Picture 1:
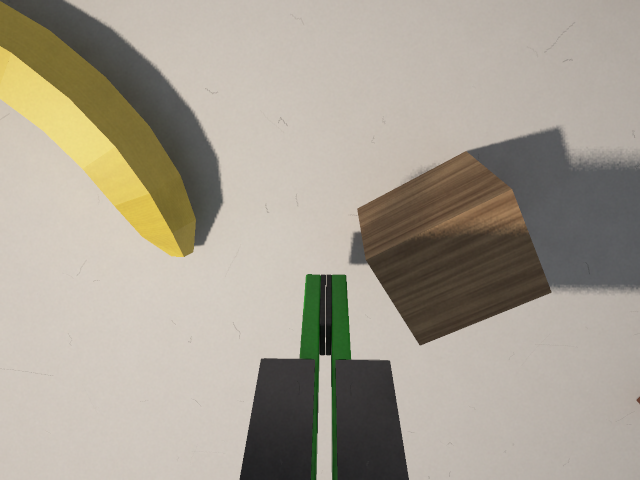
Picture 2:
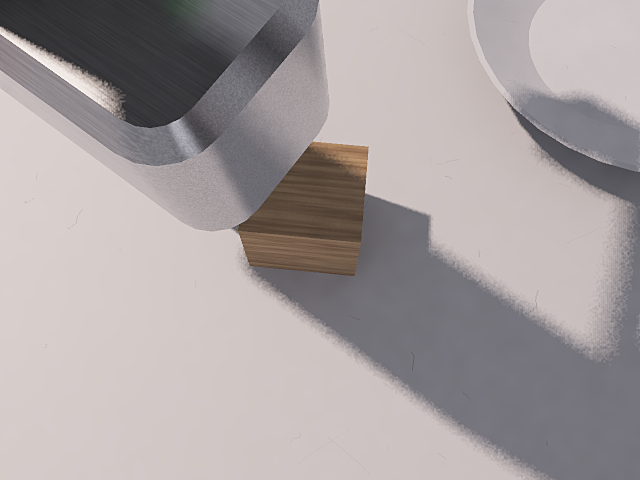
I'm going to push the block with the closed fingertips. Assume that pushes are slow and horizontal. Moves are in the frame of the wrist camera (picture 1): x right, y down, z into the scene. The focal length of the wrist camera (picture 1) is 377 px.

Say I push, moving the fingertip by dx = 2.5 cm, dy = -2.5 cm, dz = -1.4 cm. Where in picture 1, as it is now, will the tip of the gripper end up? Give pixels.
(397, 224)

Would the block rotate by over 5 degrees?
Yes.
